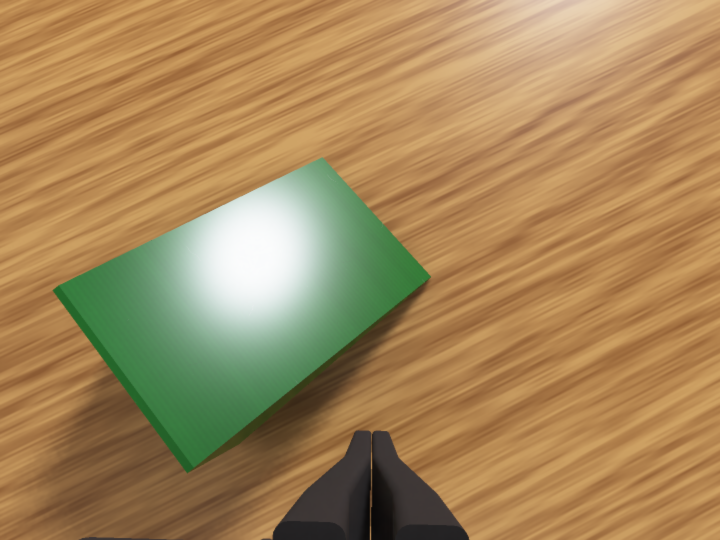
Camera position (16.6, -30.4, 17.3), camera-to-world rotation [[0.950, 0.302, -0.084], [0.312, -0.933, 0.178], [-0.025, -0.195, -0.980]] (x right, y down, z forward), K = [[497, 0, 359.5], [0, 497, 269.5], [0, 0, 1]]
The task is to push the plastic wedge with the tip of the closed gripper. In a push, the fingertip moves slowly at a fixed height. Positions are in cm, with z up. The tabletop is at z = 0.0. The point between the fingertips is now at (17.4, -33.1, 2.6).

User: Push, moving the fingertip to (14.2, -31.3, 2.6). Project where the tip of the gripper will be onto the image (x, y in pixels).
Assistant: (285, 373)

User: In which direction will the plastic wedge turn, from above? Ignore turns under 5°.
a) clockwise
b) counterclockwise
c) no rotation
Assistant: c

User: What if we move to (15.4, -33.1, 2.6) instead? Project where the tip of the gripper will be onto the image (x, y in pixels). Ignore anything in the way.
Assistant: (303, 446)

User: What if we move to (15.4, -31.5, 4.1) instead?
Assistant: (316, 396)

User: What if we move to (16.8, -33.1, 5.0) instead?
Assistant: (346, 482)

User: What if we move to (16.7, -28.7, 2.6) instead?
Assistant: (393, 315)
